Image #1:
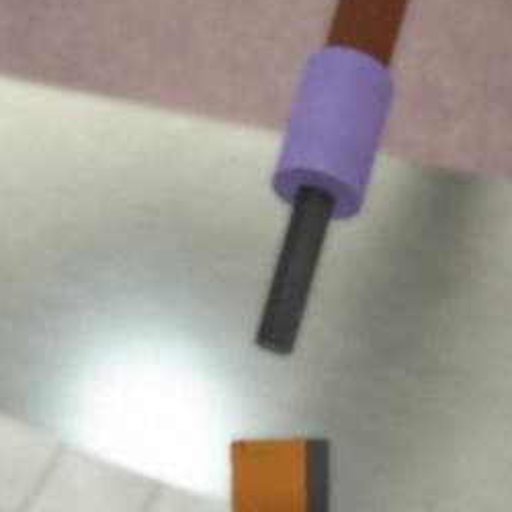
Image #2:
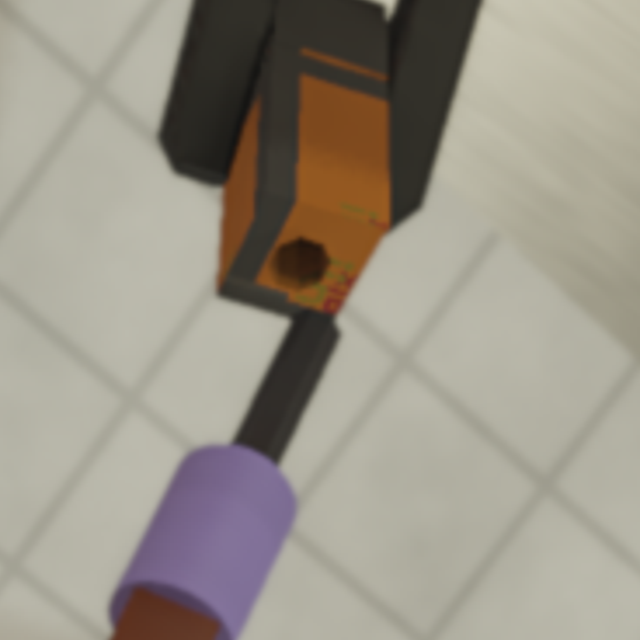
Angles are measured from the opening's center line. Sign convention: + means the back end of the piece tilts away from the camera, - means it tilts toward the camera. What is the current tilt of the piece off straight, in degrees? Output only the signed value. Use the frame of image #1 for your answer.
+11
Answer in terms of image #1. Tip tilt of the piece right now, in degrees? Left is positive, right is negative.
+17°
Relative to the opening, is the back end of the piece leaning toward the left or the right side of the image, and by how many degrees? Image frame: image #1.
Toward the right side, 17 degrees
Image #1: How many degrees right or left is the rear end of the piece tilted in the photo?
17° right.
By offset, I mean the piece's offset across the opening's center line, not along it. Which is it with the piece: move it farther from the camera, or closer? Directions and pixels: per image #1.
Move it farther from the camera, 1.8 mm.
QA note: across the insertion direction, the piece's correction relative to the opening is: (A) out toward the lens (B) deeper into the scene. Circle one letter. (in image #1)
B
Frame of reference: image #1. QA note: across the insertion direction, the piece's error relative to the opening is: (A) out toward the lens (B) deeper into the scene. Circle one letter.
A
